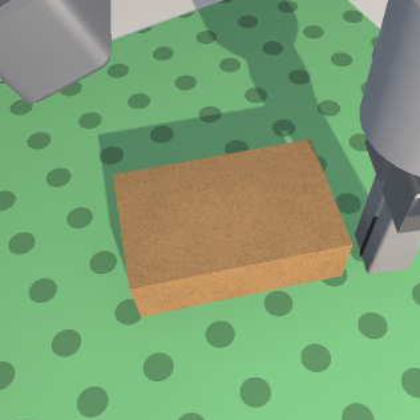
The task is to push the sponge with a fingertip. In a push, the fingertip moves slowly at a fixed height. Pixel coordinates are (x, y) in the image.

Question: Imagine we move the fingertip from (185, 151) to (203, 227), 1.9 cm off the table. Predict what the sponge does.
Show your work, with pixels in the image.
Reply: In the image, it goes mostly down.
The center of mass is at (228, 225). Projected to the push's height, it's at (228, 220).
The push's line passes left of the center of mass.
Pushing down, left of the center of mass, turns it counterclockwise.
Answer: It slides, and turns counterclockwise by about 15° (seen from above).
